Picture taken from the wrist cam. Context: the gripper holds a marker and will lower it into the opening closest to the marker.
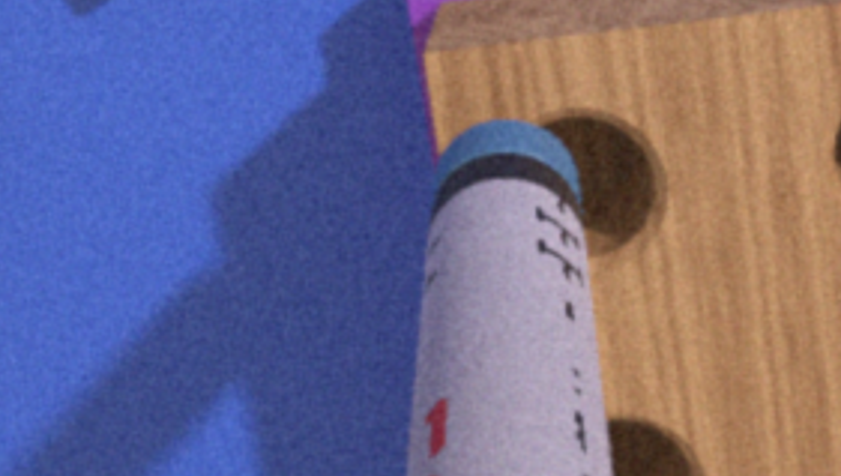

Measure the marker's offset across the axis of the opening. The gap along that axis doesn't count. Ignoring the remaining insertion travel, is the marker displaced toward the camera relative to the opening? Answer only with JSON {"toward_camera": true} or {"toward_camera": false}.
{"toward_camera": true}
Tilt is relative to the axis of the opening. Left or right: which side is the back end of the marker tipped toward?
Right
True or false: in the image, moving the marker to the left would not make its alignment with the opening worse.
False
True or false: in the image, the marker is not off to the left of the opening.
False
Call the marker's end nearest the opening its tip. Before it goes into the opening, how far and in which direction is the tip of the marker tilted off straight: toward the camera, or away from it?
6° toward the camera
